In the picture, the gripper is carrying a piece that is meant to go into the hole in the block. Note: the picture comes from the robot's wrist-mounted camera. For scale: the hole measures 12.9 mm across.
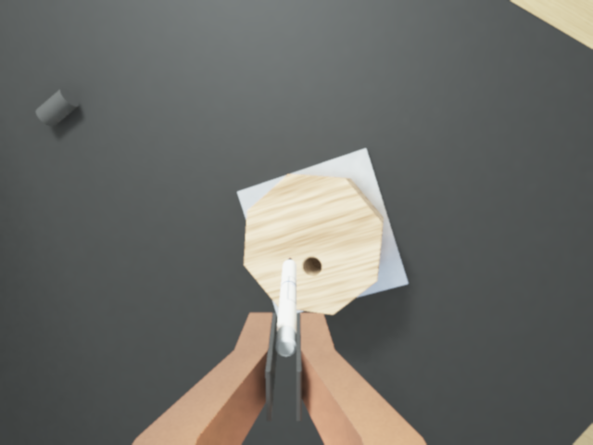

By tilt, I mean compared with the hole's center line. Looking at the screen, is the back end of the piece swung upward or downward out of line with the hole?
downward
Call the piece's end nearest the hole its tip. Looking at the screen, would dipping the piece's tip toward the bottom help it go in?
Yes
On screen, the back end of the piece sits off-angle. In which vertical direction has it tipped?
Down
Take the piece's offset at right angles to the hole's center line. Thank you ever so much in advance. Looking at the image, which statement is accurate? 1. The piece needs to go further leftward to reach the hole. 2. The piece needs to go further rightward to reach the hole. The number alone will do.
2
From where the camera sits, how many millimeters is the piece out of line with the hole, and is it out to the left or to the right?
5.4 mm, to the left
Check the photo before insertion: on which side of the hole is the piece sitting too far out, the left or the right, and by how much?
The left, 5.4 mm
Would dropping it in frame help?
Yes
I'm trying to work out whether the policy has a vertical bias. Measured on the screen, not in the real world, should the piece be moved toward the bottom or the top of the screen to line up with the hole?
Bottom
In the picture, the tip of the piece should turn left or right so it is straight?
right
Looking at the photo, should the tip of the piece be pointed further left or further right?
It should be pointed further right.
